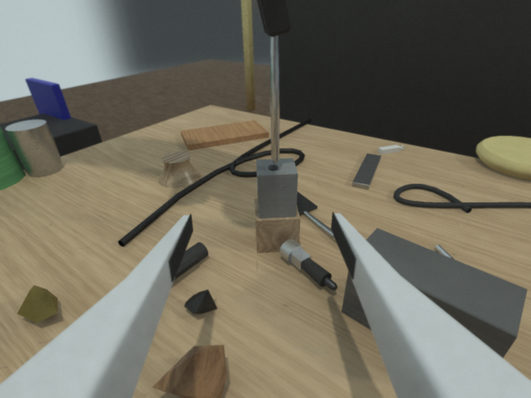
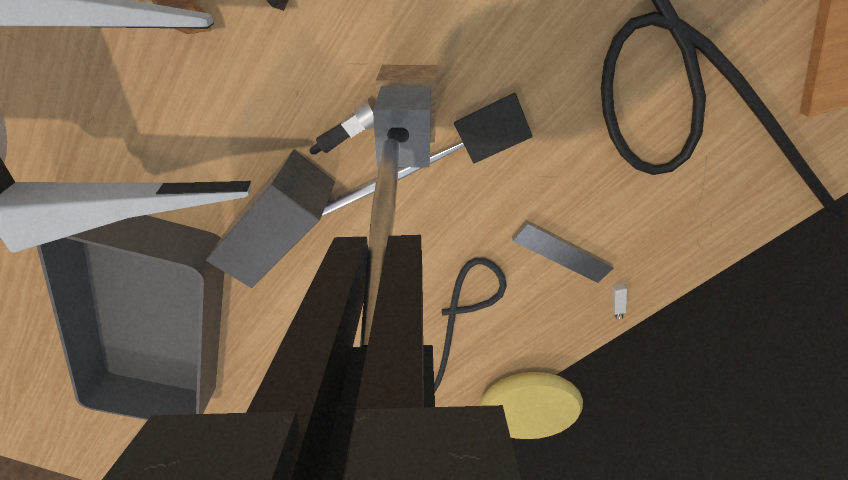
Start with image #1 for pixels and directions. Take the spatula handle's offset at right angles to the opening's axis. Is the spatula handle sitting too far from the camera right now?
No
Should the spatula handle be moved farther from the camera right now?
Yes
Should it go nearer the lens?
No
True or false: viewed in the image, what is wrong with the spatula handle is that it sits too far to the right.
True
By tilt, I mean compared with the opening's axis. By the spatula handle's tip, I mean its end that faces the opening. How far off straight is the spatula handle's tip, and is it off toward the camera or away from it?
2.2°, toward the camera
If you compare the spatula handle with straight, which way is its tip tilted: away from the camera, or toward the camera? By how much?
Toward the camera, 2.2 degrees
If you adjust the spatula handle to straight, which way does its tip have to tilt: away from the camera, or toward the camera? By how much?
Away from the camera, 2.2 degrees
